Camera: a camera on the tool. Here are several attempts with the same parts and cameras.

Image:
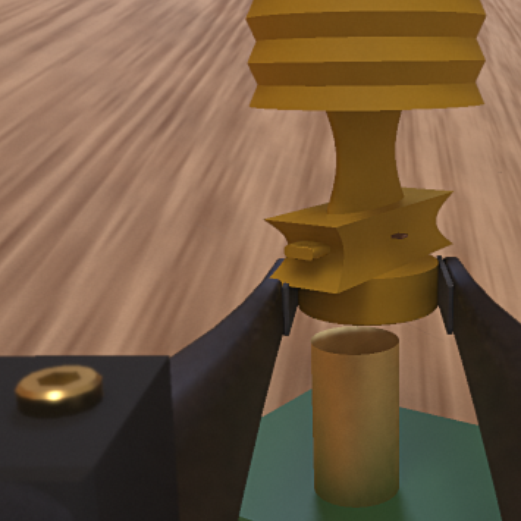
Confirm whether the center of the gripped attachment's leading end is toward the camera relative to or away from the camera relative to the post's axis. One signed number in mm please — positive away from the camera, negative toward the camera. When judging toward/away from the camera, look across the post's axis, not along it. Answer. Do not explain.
1.5

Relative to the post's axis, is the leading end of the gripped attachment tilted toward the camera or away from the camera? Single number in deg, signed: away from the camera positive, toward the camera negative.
0

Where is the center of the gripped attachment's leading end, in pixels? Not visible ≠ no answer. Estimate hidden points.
(368,304)

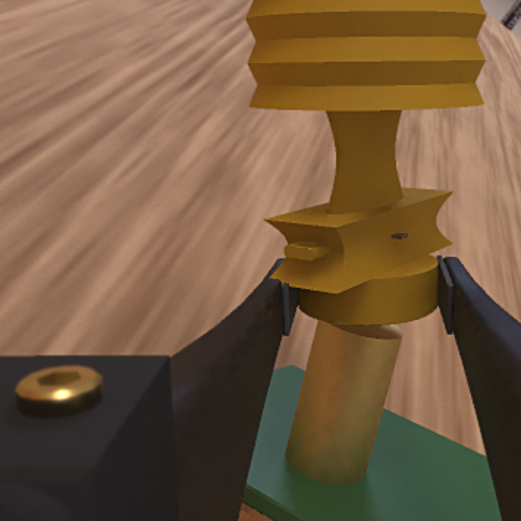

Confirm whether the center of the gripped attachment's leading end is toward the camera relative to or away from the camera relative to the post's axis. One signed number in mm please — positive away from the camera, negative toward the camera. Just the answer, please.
-3.5

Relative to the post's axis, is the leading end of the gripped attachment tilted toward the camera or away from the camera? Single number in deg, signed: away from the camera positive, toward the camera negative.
2

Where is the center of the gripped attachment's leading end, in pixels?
(368,304)

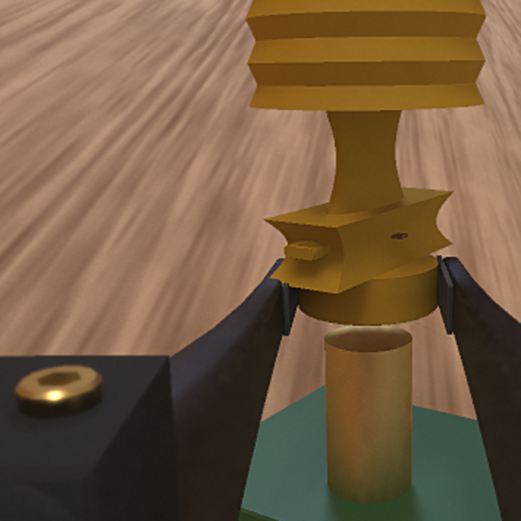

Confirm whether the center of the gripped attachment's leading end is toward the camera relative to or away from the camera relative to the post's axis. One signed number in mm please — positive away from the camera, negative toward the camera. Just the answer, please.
0.0

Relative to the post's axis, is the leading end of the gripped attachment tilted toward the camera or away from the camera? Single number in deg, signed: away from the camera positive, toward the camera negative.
0

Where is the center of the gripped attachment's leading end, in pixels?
(368,304)

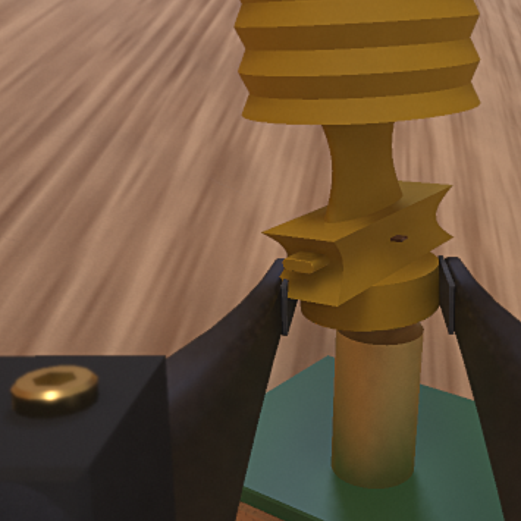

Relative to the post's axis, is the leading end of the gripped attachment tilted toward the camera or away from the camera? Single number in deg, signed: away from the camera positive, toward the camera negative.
-1

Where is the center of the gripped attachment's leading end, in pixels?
(370,305)
